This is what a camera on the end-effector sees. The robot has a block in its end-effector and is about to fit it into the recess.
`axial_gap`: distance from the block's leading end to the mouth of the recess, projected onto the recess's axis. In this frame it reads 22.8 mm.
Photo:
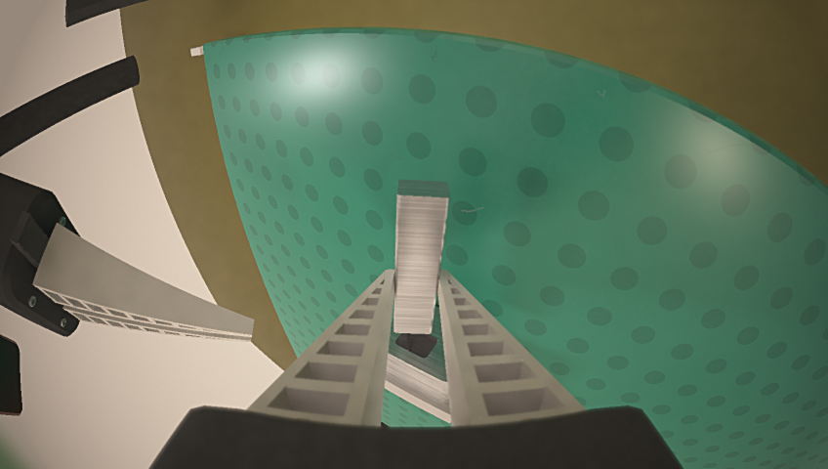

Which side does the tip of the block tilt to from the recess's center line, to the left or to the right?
Left
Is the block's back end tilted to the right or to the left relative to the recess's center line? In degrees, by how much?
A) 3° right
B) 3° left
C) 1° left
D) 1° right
A
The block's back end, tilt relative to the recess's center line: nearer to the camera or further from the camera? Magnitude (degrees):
3° further
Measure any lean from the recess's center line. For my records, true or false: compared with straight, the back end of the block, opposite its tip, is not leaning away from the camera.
False
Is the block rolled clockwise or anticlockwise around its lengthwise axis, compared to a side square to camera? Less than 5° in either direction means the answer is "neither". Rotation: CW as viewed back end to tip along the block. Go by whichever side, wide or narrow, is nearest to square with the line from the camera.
neither
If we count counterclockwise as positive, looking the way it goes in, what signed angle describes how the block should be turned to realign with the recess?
-31°
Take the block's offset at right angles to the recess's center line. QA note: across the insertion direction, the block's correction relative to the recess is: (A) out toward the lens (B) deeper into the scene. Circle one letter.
B
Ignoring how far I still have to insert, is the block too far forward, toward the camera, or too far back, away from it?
It's too far forward.
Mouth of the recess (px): (416, 341)
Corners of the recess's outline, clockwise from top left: (408, 324), (439, 339), (425, 359), (393, 342)
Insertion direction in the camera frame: [0.00, 0.79, 0.61]
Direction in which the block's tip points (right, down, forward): [-0.06, 0.82, 0.57]
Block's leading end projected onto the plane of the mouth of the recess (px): (413, 346)
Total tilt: 4°
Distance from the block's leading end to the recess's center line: 4 mm
